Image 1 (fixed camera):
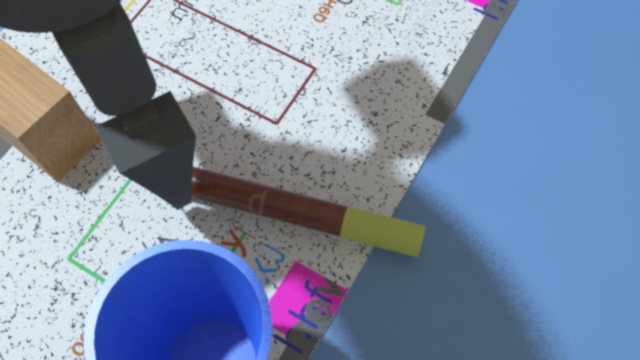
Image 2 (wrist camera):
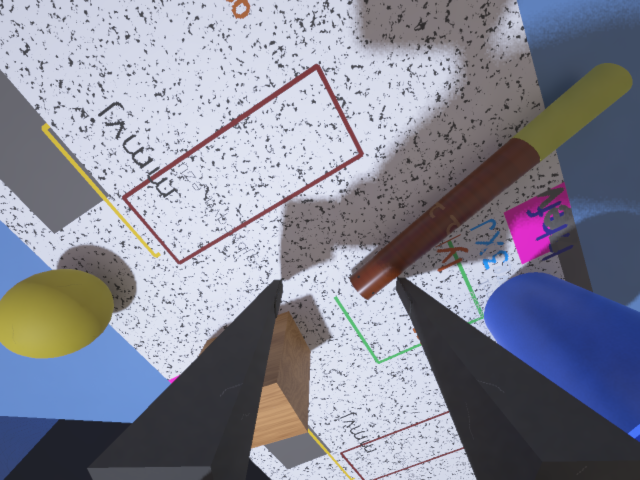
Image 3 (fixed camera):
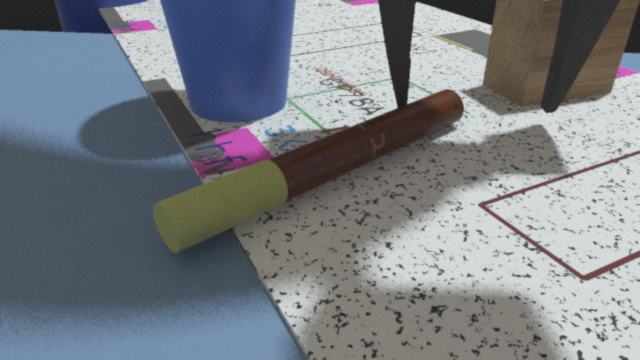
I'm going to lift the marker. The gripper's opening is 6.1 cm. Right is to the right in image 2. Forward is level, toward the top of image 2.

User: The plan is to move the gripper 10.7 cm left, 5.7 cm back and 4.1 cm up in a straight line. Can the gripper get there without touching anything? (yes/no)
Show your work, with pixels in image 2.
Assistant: Path of the gripper's tip: (339, 283) to (116, 433)
Height above the table: 0.8 cm to 4.9 cm
After 0.4 cm, a finger hits the marker at (390, 281).
Answer: no
